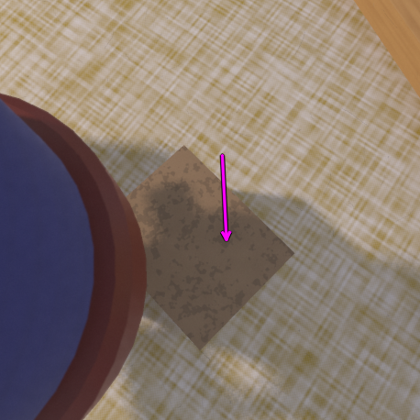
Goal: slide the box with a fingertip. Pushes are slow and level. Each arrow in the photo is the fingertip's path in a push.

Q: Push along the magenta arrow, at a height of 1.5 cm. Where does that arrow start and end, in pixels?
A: From [222, 155] to [226, 239]

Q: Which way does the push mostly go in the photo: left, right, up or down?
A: down

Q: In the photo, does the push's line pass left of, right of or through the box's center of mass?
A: Right of it

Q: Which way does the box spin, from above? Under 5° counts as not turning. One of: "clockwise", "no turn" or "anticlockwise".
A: clockwise
